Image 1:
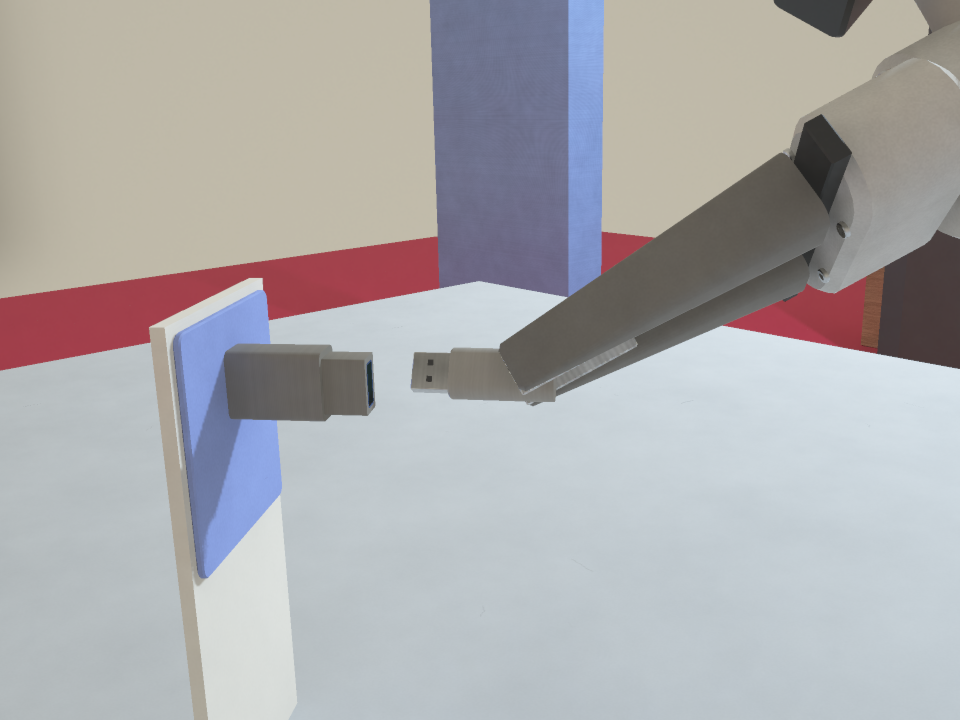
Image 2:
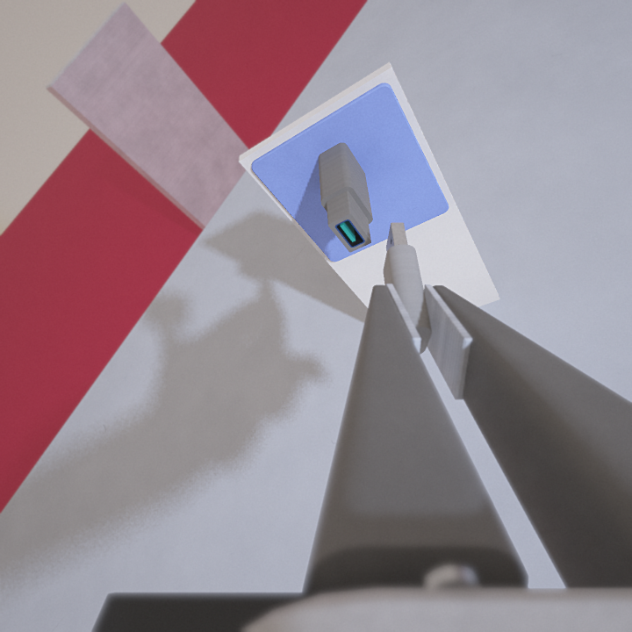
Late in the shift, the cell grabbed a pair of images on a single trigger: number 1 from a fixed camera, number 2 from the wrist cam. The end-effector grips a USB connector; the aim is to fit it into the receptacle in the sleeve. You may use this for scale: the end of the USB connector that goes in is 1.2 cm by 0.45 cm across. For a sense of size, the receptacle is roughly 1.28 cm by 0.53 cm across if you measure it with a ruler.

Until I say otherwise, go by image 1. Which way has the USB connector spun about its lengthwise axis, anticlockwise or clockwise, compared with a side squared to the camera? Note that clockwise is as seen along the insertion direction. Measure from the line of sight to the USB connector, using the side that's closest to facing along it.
clockwise
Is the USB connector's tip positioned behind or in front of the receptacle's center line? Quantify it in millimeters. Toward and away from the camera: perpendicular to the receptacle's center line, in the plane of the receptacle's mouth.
15.7 mm behind
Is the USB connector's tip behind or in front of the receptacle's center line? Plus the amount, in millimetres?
15.7 mm behind
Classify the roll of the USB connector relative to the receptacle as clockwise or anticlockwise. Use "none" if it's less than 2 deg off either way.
clockwise
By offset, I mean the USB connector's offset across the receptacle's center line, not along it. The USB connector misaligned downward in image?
No
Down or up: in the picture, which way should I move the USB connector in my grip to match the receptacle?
down
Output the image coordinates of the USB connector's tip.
(413, 372)
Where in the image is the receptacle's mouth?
(370, 383)
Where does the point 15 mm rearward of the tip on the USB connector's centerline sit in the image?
(460, 373)
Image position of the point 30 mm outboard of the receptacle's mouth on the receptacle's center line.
(469, 385)
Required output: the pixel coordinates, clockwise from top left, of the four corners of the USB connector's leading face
(413, 351), (416, 356), (413, 392), (410, 388)
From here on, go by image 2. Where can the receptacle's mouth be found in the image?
(350, 233)
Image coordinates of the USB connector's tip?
(394, 235)
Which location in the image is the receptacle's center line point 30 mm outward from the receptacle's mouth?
(357, 295)
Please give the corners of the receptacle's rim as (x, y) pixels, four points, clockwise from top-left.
(335, 226), (348, 219), (364, 241), (352, 247)
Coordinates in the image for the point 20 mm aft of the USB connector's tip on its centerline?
(401, 278)
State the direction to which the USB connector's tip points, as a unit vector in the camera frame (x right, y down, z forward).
[-0.01, -0.81, 0.59]
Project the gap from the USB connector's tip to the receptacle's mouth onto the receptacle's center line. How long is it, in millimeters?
9.7 mm
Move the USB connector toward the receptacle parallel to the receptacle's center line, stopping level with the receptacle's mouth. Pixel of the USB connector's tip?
(390, 216)
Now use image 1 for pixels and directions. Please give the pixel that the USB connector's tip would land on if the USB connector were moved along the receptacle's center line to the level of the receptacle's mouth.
(383, 371)
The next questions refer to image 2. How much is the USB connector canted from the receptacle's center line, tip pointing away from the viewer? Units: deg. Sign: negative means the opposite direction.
-0.6
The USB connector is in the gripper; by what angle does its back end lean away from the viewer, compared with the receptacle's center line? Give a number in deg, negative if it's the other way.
+0.6
